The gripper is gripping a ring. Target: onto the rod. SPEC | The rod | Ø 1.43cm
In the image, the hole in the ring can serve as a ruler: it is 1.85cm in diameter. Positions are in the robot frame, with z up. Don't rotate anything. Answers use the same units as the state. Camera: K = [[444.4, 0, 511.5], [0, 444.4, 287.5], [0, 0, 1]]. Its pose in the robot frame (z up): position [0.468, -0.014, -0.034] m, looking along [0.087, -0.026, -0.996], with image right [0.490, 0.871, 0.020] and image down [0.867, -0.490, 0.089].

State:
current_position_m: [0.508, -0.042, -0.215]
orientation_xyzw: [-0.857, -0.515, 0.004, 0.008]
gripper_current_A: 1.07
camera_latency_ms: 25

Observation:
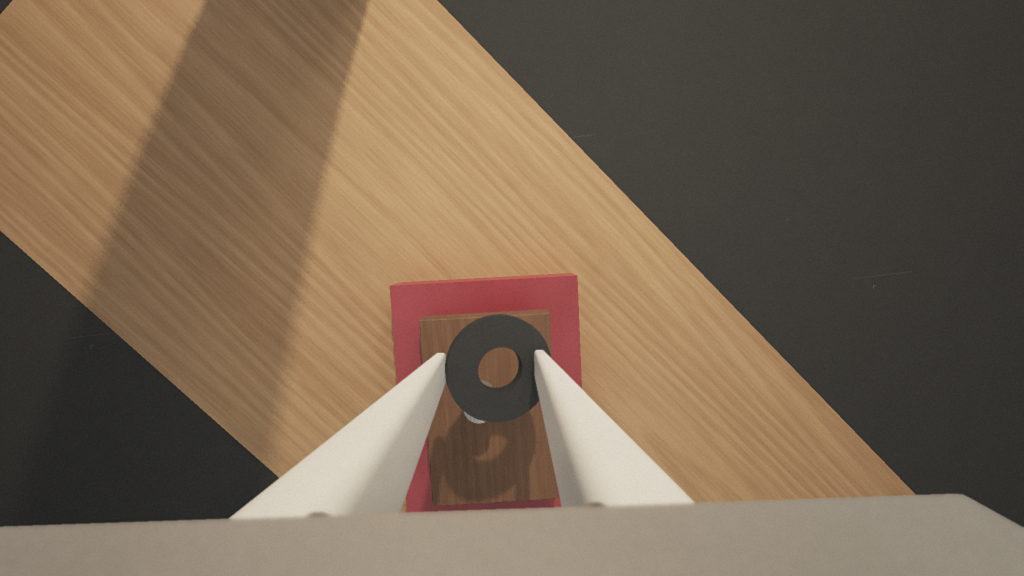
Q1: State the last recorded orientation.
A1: [-0.857, -0.515, 0.004, 0.008]
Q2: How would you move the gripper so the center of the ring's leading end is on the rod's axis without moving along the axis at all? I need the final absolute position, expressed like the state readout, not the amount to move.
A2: [0.526, -0.063, -0.215]
